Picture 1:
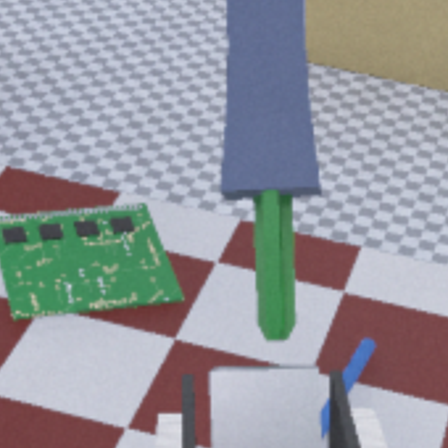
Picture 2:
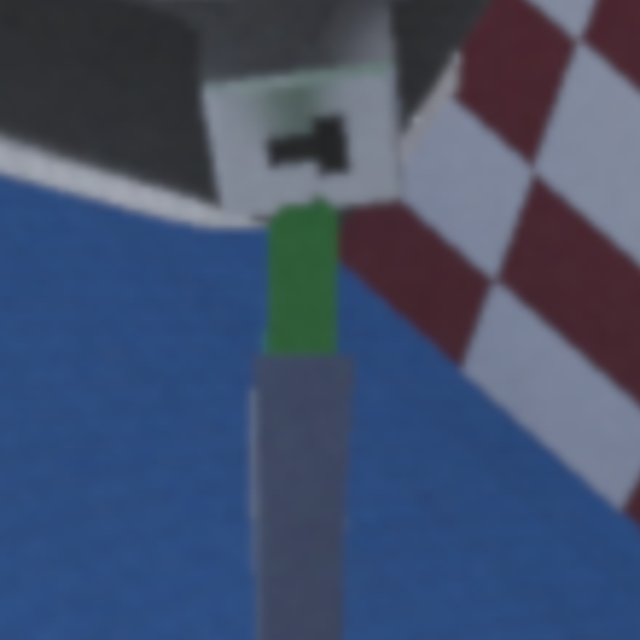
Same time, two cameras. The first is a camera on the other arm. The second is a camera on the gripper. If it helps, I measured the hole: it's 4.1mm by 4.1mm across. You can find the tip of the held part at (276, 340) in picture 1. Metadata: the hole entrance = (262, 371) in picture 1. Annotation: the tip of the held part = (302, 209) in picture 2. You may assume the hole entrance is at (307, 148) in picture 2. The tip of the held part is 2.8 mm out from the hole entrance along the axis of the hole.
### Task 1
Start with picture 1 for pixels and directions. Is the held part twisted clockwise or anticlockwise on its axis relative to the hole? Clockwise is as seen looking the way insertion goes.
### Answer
clockwise
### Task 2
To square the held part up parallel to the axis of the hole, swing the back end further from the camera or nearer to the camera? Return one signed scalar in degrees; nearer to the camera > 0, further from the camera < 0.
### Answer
-4
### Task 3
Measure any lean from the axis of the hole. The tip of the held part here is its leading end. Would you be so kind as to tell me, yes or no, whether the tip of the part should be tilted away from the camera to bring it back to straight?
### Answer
No
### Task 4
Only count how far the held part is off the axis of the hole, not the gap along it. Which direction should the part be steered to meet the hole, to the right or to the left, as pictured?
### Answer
It should be steered to the left.
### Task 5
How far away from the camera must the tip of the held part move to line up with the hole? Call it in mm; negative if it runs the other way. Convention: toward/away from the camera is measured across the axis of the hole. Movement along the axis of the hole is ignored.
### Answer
0
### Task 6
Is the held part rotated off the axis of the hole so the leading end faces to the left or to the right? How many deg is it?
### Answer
0°
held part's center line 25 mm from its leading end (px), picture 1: (268, 72)
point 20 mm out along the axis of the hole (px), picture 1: (255, 160)
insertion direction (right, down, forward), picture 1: [0.03, 1.00, -0.08]
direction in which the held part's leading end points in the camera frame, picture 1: [0.03, 1.00, -0.01]
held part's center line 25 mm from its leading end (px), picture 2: (299, 601)
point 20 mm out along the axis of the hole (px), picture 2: (332, 451)
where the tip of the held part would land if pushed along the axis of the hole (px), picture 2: (299, 168)
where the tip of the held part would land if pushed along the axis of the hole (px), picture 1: (277, 370)
